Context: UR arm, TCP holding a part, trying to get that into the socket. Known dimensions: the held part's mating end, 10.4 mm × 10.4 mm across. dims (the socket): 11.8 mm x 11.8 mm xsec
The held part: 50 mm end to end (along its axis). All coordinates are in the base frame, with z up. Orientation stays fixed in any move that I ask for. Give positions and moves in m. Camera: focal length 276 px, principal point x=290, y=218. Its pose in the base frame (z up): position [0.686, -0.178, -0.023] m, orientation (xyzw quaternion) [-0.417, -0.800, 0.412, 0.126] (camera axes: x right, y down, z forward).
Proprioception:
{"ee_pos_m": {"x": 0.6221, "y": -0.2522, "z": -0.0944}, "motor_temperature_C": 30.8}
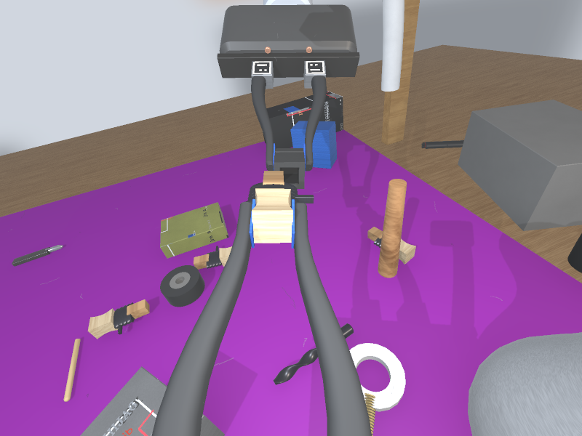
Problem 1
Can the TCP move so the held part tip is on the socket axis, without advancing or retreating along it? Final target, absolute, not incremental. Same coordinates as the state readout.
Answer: {"x": 0.6182, "y": -0.2467, "z": -0.1094}
